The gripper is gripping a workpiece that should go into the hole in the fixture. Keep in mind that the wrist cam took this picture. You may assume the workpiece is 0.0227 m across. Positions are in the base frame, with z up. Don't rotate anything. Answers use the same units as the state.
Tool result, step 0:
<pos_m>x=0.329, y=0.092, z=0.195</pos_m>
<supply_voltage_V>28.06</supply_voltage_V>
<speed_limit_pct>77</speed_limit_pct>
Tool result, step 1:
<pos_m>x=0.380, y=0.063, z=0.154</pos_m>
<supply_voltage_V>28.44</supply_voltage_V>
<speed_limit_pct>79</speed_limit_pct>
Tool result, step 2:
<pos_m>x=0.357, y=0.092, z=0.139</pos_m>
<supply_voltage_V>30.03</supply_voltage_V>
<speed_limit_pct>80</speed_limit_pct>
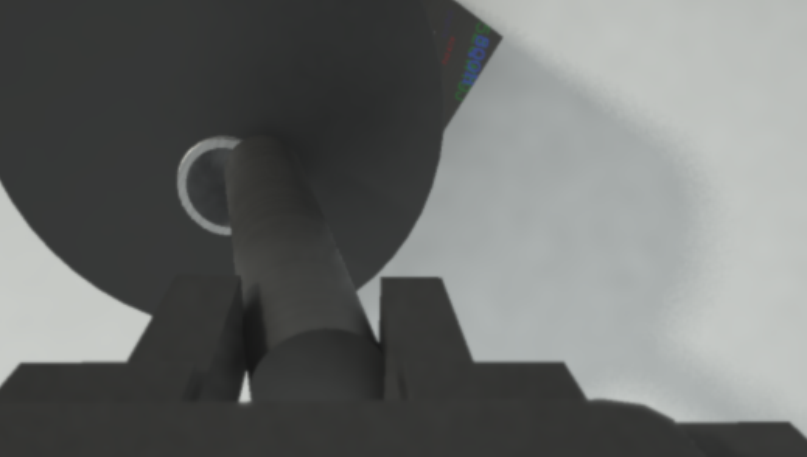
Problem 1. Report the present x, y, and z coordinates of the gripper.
x=0.357, y=0.092, z=0.139
